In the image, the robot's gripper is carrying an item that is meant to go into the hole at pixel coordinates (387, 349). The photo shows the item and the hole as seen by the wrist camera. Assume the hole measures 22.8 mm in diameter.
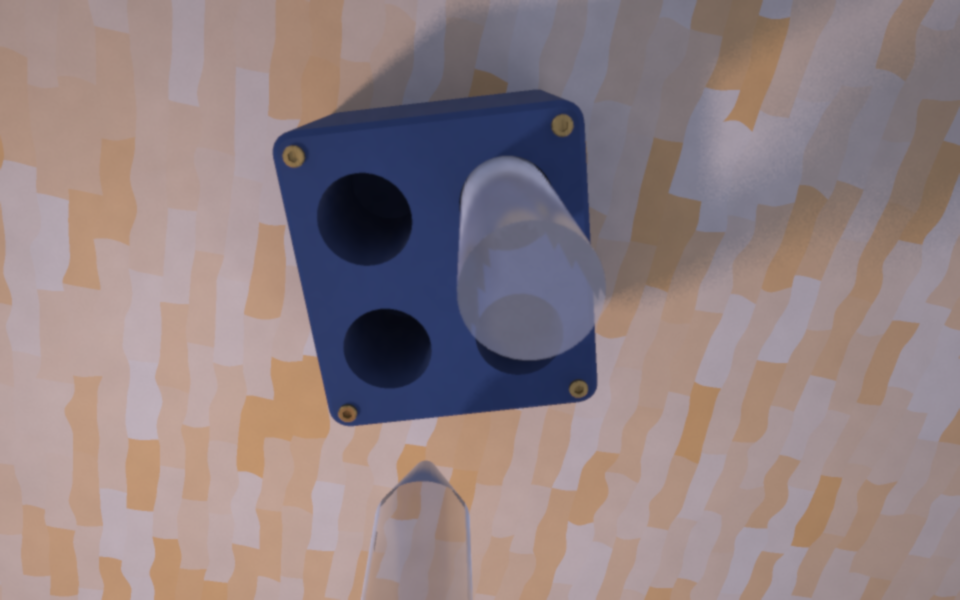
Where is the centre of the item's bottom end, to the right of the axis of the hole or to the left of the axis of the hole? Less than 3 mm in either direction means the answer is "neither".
Right

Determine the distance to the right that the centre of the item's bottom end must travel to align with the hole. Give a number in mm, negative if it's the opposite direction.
-14.9

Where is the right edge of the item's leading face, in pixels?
[436, 470]

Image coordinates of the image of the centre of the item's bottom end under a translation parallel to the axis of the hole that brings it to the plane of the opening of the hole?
[427, 447]

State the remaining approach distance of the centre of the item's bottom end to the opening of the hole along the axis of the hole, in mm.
9.9 mm

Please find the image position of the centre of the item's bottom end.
[425, 469]

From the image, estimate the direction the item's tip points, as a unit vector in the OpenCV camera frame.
[-0.04, -0.35, 0.93]

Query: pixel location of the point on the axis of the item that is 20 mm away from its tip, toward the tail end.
[422, 521]

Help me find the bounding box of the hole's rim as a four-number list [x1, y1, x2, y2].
[343, 308, 431, 388]

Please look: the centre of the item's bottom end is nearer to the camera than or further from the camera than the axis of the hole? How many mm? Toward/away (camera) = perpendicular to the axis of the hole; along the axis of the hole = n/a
27.5 mm further

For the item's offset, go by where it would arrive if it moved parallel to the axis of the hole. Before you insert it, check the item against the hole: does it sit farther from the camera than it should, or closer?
Farther
